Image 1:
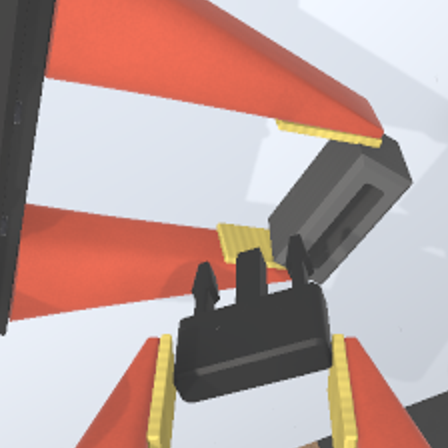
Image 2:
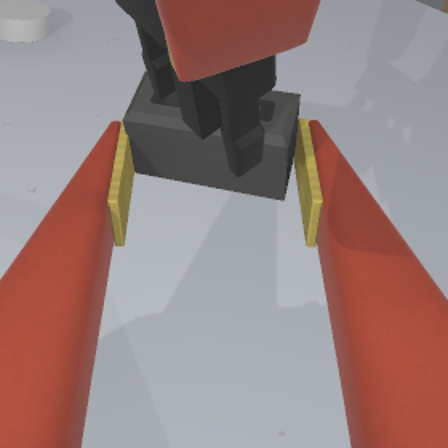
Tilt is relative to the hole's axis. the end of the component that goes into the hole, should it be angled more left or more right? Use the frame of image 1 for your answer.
left
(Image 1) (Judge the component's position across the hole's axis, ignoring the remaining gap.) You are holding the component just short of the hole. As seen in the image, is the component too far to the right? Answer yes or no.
No
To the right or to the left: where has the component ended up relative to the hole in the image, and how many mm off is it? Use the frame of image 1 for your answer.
To the left, 24.2 mm
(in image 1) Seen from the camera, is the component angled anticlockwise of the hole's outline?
No
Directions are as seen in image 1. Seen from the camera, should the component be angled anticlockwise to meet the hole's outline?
Yes
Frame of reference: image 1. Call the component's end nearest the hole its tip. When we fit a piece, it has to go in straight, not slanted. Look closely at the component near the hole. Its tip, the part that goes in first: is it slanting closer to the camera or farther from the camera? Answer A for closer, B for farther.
B
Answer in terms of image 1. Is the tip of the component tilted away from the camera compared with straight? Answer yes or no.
yes
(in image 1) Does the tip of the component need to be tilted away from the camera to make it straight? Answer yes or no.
no
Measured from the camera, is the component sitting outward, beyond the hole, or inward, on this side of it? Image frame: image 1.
Inward
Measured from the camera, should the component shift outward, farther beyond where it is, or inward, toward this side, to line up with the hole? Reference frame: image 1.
Outward
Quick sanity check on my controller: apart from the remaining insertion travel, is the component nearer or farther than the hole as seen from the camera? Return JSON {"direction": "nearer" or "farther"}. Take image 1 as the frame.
{"direction": "nearer"}
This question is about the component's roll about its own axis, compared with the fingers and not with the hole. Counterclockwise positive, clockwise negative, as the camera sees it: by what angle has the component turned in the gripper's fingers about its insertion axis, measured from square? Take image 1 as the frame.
19.1°
